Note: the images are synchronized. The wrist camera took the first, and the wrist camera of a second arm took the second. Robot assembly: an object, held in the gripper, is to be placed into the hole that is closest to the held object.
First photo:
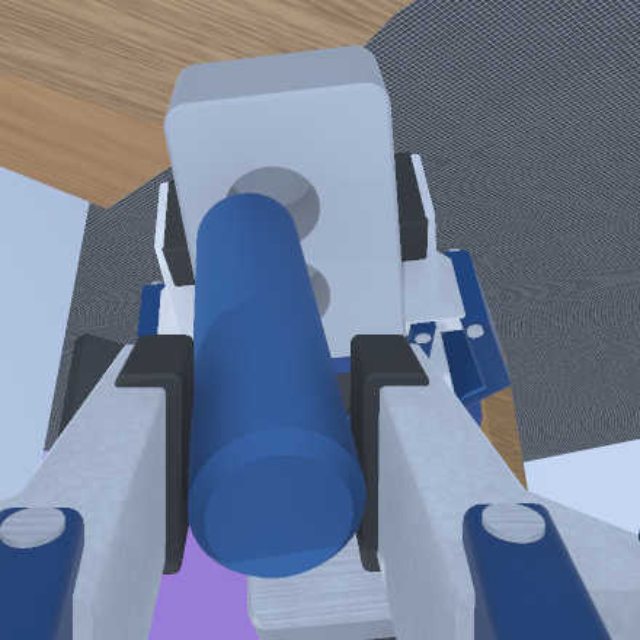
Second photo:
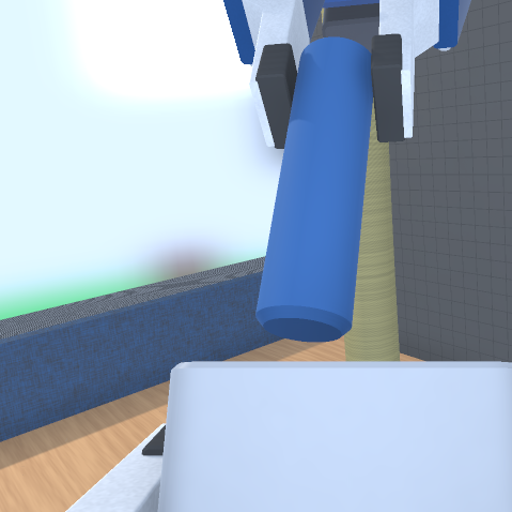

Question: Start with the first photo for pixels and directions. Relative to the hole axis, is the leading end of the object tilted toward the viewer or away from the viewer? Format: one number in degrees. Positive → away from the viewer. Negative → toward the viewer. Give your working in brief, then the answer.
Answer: If it were straight, the object would be seen about 33° from end-on
It's seen about 25° from end-on
Its rear end leans 33 - 25 = 8° toward the viewer, so its leading end points away from the viewer
Final answer: 8
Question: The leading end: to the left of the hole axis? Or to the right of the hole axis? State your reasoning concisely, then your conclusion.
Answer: Leading end at (246, 236), hole at (272, 209)
Gap along the axis ≈ 11.3 mm
Pushed straight in, it lands at (248, 208)
Its miss has a component of 24.0 px to the left
Scale that way ≈ 4.37 px/mm
Offset = 24.0 / 4.37 = 5.5 mm
Final answer: Left
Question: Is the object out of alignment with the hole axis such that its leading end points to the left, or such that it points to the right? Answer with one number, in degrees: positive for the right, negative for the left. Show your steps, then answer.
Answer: Leading end at (246, 236)
50 mm back along its center line: (262, 372)
If it were straight, that would be at (237, 413)
The difference has a component of 24.4 px to the right
At about 6.48 px/mm, that's 24.4 / 6.48 = 3.8 mm
Its rear end leans asin(3.8 / 50) = 4° that way, so its leading end points to the left
Final answer: -4
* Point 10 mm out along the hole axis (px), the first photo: (272, 232)
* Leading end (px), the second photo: (302, 330)
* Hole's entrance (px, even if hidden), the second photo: (326, 383)
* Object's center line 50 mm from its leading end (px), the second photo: (327, 144)
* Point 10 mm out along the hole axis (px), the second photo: (327, 336)
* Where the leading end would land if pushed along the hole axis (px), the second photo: (301, 383)
